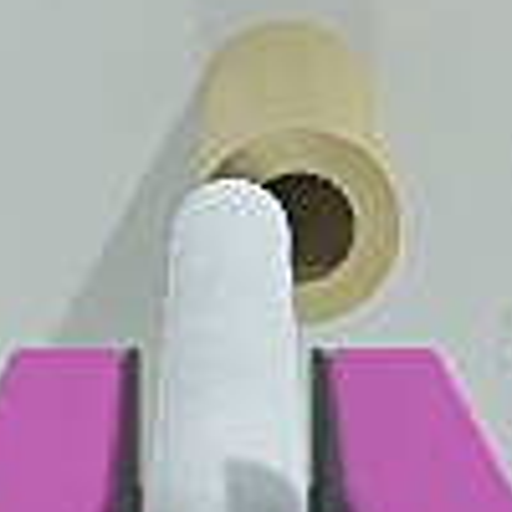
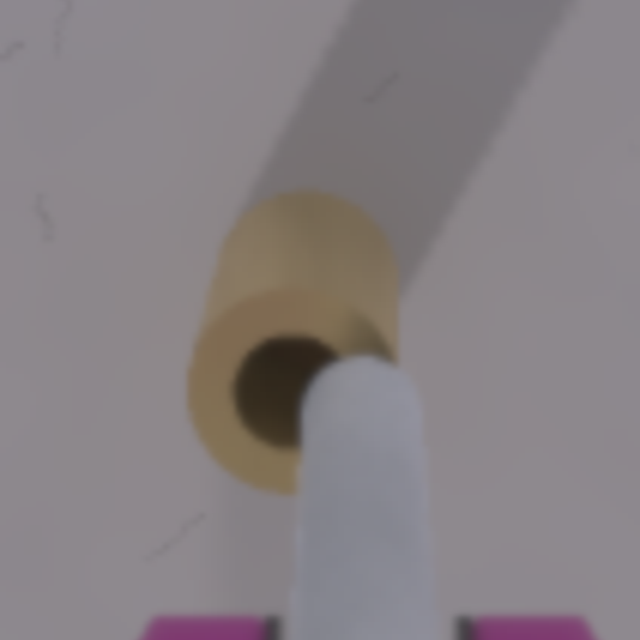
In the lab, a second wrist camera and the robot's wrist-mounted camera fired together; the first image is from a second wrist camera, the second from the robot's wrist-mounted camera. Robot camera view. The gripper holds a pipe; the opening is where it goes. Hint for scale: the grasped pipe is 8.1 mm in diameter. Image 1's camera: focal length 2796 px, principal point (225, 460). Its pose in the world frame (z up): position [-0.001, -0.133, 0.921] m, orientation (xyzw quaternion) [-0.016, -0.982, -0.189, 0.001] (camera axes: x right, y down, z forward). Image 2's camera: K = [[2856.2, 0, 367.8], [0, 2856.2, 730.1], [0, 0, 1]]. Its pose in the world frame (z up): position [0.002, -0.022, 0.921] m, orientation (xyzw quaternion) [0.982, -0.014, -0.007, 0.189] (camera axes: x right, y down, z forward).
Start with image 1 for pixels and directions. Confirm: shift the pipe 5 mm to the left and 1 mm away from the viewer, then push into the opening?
Not yet. That move goes the wrong way. Tilt the pipe's back end 3° away from the viewer, pivoting on its tip. Shift the pipe 5 mm to the right and 1 mm away from the viewer. Then guide it straight in.
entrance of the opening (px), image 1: (297, 228)
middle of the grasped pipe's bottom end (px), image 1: (231, 235)
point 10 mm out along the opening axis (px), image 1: (302, 271)
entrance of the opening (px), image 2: (293, 392)
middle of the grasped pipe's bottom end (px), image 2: (362, 413)
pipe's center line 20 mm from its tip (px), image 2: (363, 514)
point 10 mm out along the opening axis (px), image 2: (288, 432)
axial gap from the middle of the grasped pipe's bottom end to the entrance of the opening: 3 mm
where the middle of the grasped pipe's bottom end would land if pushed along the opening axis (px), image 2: (362, 400)
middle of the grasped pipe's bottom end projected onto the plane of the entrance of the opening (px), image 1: (230, 221)
